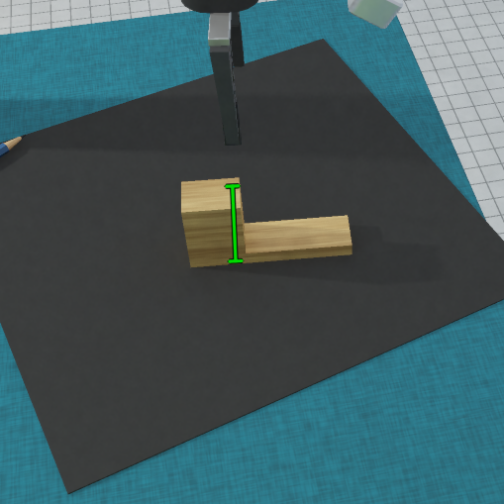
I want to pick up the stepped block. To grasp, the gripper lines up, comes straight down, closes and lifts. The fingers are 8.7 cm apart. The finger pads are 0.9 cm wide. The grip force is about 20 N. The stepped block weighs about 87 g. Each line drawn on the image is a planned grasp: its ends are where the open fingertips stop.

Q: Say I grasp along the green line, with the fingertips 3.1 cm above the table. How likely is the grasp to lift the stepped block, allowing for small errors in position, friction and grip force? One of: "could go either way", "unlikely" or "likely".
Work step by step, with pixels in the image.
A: Open fingertips: (232, 186) and (235, 261)
Way in: clear.
The fingers overlap it by 3.5 cm from their tips.
Width at the pads: 3.4 cm
Once gripped, the pads press on it head-on.
Weight: about 87 g
Center of mass: (236, 227), 0.2 cm horizontally from the middle of where it's gripped
The pads can hold that.
Answer: likely
